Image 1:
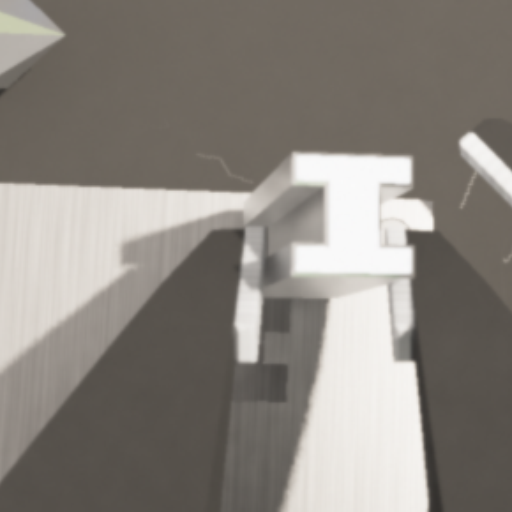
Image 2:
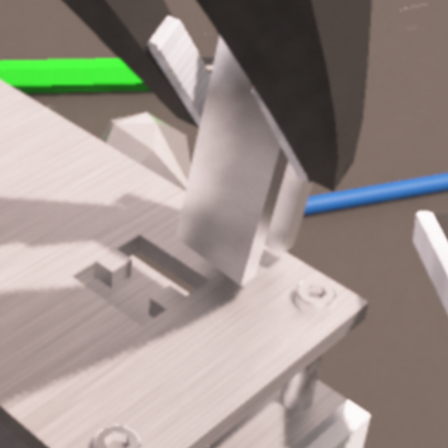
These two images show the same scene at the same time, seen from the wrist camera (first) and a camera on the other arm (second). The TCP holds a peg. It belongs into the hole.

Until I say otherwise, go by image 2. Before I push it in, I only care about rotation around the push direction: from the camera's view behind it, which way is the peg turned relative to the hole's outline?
Counterclockwise
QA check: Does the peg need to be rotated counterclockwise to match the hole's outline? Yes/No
No
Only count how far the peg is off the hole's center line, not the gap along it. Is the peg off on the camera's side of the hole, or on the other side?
the other side
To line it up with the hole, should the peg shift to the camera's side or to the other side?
the camera's side
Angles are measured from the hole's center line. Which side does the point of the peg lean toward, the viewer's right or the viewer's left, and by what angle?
The viewer's left, 6°
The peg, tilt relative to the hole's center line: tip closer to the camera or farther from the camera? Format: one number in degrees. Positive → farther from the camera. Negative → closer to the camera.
5
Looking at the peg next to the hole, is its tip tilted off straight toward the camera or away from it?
Its tip is tilted off away from the camera.
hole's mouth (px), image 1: (235, 346)
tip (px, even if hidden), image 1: (290, 250)
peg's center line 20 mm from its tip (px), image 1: (316, 235)
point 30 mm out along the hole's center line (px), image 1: (230, 339)
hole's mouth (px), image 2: (140, 278)
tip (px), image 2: (234, 243)
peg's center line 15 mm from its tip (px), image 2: (254, 167)
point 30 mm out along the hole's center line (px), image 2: (151, 103)
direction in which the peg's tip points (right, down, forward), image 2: [-0.12, 0.76, 0.64]
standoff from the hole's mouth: 3.5 mm
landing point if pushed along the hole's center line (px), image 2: (232, 261)
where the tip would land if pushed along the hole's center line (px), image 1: (289, 252)
